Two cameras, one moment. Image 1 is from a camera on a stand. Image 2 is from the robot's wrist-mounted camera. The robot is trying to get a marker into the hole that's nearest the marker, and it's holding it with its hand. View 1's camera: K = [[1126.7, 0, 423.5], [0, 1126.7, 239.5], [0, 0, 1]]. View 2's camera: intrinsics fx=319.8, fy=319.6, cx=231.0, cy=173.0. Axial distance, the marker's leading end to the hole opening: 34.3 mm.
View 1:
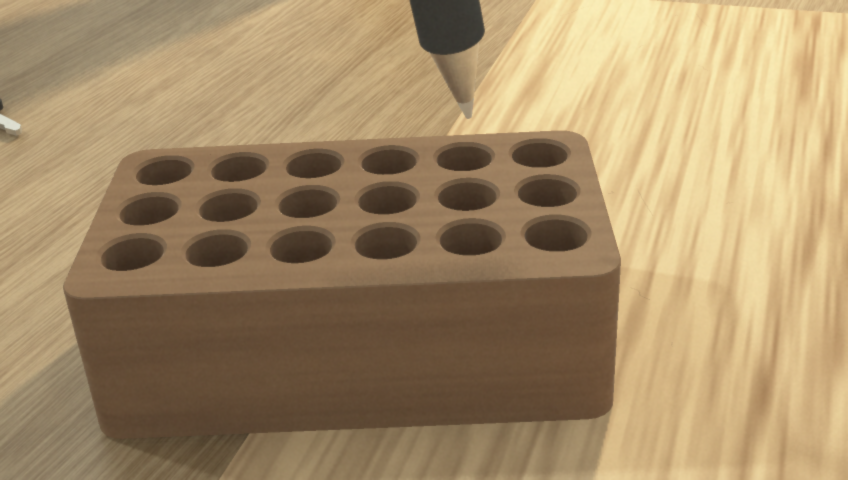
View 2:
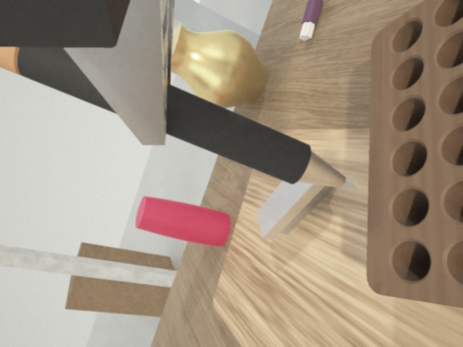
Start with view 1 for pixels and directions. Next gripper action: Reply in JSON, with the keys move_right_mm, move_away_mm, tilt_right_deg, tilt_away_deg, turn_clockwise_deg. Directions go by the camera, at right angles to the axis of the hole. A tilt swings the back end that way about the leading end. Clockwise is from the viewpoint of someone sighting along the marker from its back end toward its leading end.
{"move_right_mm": -0.4, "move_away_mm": -2.0, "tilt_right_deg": 8, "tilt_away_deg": 11, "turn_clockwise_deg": 0}
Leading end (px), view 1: (468, 116)
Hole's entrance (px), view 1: (470, 236)
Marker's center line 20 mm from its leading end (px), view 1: (455, 51)
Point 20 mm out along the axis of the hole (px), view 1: (468, 170)
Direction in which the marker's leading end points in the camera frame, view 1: [0.19, 0.71, 0.68]
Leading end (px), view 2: (355, 187)
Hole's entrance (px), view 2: (408, 206)
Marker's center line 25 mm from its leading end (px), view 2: (298, 163)
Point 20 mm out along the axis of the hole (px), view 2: (376, 195)
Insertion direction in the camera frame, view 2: [0.87, 0.27, 0.41]
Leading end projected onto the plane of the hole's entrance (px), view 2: (412, 207)
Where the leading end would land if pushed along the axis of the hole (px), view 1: (472, 232)
